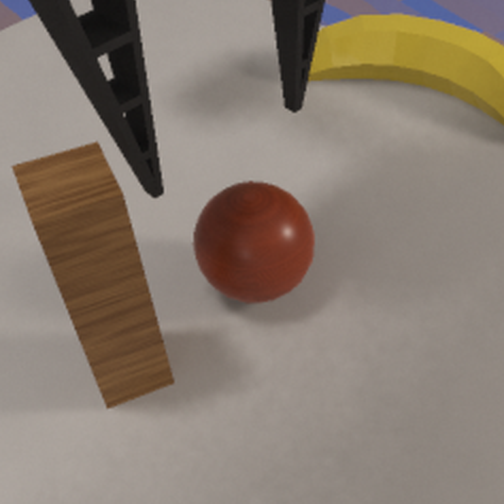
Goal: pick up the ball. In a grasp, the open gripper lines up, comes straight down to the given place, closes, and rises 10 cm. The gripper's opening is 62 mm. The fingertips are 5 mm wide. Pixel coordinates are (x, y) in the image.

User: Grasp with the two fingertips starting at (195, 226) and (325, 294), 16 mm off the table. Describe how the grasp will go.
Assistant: It's held firmly, and lifts cleanly.
